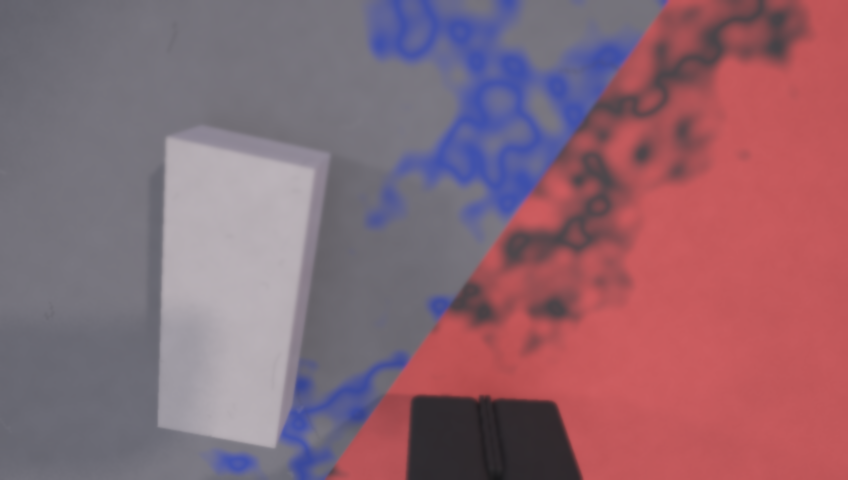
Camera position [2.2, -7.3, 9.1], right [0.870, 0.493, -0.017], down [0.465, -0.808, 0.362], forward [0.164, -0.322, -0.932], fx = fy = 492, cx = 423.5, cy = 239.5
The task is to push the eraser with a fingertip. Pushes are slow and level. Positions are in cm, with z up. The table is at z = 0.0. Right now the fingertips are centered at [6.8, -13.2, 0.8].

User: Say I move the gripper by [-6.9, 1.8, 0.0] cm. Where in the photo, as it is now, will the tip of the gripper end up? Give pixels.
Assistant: [203, 199]

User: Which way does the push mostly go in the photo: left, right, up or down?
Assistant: left

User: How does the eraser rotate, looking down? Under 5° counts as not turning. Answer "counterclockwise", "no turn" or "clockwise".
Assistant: counterclockwise

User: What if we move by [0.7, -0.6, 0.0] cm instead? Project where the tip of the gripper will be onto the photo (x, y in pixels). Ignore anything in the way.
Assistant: [491, 458]
